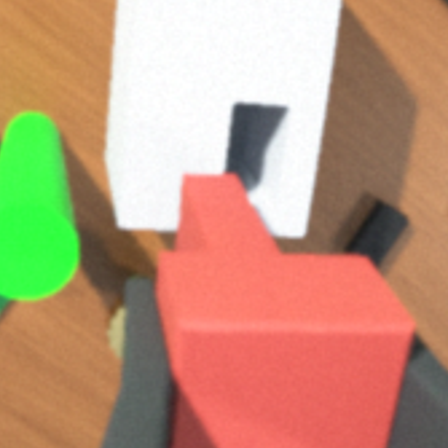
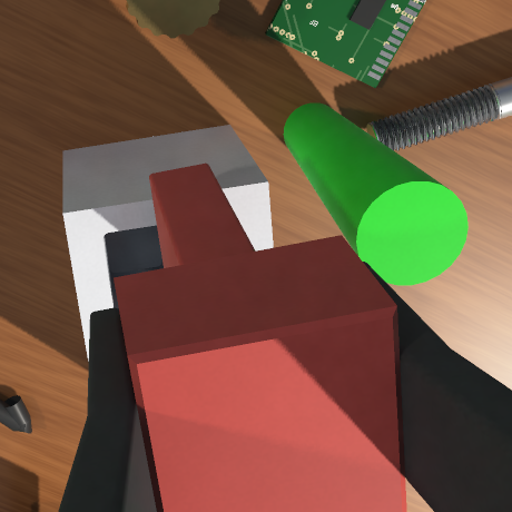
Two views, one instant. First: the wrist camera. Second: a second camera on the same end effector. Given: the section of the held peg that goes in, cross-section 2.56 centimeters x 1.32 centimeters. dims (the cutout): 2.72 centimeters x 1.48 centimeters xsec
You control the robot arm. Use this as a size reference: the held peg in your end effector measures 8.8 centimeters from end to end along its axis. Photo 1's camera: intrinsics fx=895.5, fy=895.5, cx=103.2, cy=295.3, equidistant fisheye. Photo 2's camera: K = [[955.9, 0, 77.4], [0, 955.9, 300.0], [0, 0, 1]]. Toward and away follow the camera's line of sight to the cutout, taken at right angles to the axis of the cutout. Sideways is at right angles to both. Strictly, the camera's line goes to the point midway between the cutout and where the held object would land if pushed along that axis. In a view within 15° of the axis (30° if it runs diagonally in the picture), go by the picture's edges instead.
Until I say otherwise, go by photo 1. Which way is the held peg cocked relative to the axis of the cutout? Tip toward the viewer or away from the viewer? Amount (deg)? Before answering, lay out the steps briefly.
If it were straight, the held peg would be seen about 24° from end-on
It's seen about 22° from end-on
Its back end leans 24 - 22 = 2° toward the viewer, so its tip points away from the viewer
Final answer: 2 deg away
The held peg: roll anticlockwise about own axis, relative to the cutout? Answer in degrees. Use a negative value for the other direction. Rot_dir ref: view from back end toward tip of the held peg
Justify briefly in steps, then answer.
Across its tip, its midline runs from (181, 221) to (227, 223)
Matched to the cutout, that would run from (181, 221) to (227, 224)
So it's rolled about 2° anticlockwise
Final answer: +2
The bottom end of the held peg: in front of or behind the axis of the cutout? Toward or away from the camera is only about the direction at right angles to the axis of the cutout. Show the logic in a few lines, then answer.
Photo 1: tip at (204, 222), cutout at (254, 157)
Photo 2: tip at (185, 221), cutout at (141, 282)
Let g be the gap along the axis, d the offset away from photo 1's camera, and s the offset to the right in photo 1
s ≈ -18.2 mm
In photo 1 it looks 6.1 mm out along the axis: 0.38 g + 0.92 d + 0.1 s = 6.1
In photo 2 it looks -11.6 mm out along the axis: 0.4 g - 0.79 d + 0.47 s = -11.6
Solving: g = 5.2 mm, d = 6.5 mm
Final answer: behind
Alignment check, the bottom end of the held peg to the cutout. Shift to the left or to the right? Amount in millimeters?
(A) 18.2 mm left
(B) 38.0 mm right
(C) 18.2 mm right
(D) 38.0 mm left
C
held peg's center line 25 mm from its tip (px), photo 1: (220, 264)
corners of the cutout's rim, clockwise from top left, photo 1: (231, 100), (292, 105), (276, 211), (218, 208)
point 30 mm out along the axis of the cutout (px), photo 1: (285, 201)
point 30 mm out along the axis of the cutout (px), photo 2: (152, 340)
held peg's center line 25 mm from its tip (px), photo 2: (203, 265)
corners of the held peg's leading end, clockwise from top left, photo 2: (153, 175), (204, 166), (217, 264), (168, 273)
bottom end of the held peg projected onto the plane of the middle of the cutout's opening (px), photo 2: (183, 213)
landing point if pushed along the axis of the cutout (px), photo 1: (200, 214)
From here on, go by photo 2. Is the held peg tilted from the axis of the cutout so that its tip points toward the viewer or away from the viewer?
toward
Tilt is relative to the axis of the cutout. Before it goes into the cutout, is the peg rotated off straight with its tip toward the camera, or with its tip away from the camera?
It's rotated with its tip toward the camera.
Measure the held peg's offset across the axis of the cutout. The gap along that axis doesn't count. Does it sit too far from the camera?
No.
